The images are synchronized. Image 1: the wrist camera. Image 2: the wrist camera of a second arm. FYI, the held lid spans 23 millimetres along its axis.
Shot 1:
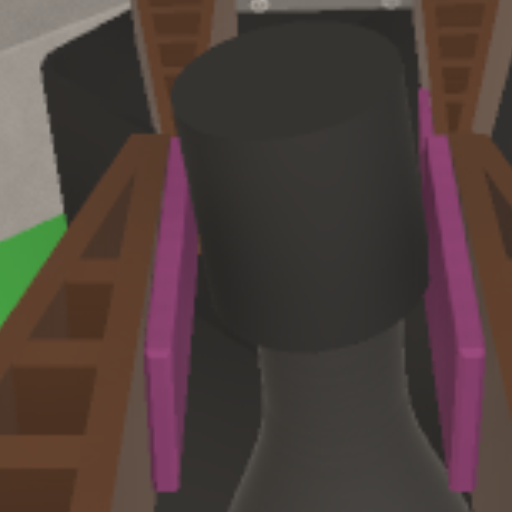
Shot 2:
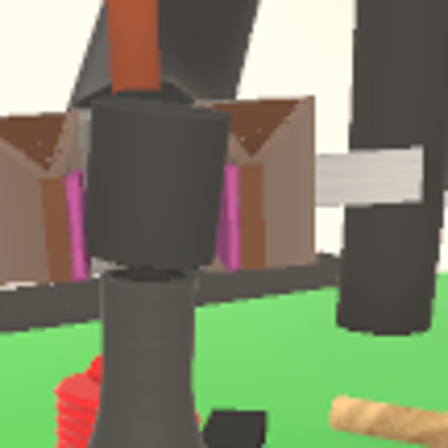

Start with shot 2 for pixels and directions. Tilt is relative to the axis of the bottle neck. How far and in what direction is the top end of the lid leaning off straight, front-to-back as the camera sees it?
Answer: 3.5° toward the camera

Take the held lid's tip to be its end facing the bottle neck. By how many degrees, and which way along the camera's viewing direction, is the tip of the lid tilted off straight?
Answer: 3.5° away from the camera

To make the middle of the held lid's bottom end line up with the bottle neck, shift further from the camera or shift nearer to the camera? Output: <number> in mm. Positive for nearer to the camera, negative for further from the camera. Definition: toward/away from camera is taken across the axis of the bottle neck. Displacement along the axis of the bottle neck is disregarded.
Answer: 6.4

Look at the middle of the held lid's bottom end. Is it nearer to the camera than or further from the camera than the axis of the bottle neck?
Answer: further

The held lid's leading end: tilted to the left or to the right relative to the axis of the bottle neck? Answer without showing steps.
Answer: left

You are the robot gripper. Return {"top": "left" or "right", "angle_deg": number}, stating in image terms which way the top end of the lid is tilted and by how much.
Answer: {"top": "right", "angle_deg": 4.7}

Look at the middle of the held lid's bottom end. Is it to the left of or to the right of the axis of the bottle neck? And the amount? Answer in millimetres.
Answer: 0.0 mm
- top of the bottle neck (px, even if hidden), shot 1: [323, 252]
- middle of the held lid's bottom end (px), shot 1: [321, 276]
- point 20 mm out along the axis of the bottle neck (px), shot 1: [309, 89]
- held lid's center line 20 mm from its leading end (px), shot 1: [290, 101]
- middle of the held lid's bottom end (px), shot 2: [148, 254]
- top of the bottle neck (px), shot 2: [148, 274]
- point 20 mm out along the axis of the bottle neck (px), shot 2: [149, 143]
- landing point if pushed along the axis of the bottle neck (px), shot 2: [148, 267]
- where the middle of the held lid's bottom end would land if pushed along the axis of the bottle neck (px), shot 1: [322, 294]

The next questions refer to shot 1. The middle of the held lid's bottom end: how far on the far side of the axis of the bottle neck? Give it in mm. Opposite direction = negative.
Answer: -6.4

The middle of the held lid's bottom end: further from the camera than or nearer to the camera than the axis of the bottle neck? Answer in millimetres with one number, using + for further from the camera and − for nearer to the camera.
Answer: -6.4

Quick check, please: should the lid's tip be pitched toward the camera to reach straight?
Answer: No
